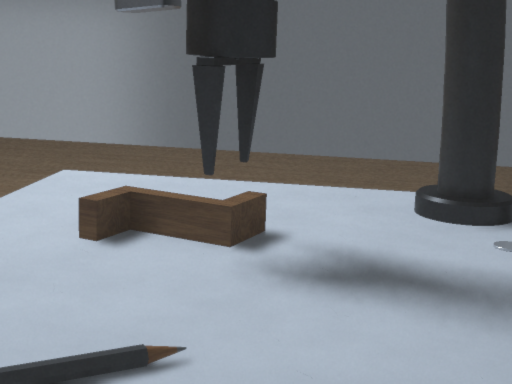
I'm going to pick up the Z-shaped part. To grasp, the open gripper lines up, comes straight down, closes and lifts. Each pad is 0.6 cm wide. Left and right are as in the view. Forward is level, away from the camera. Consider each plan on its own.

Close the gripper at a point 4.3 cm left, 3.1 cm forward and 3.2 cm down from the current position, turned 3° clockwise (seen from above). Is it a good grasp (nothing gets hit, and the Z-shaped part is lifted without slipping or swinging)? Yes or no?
Yes

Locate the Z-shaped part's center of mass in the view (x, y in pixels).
[175, 215]

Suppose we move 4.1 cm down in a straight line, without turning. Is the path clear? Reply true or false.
false
